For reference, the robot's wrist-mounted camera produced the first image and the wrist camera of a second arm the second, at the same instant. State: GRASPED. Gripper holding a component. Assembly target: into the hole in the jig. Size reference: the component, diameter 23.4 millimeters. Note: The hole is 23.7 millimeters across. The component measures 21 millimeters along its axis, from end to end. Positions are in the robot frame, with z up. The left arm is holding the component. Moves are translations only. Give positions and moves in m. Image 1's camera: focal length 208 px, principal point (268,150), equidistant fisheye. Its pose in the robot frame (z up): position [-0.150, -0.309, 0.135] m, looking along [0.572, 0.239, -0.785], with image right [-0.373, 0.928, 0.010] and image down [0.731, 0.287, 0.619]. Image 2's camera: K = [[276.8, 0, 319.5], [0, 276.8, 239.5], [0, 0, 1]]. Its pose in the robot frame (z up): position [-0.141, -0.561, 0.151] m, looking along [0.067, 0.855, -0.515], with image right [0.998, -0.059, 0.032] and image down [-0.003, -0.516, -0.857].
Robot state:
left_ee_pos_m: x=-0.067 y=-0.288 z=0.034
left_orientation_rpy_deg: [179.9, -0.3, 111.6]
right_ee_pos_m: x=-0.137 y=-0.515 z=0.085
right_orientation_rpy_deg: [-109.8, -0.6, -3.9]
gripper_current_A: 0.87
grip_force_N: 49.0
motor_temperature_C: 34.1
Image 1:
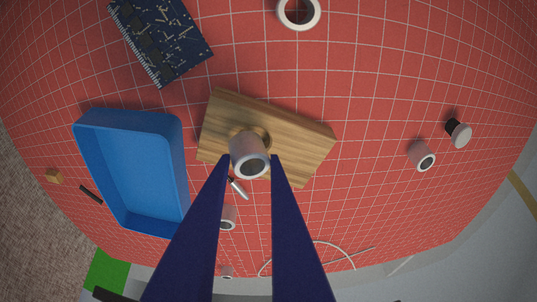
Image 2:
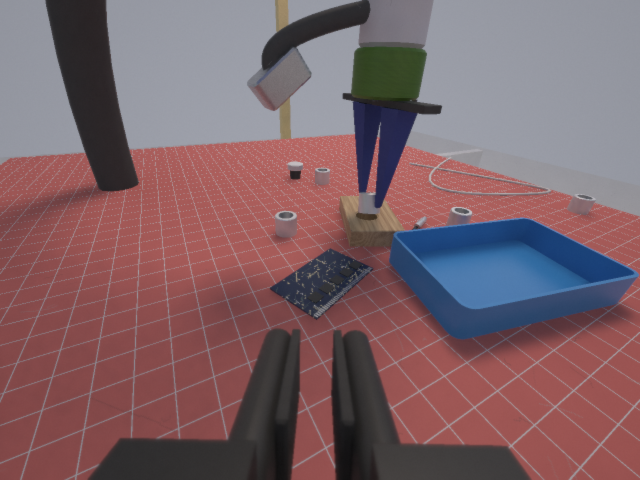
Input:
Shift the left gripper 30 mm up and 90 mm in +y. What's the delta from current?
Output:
x=0.000 y=0.090 z=0.030
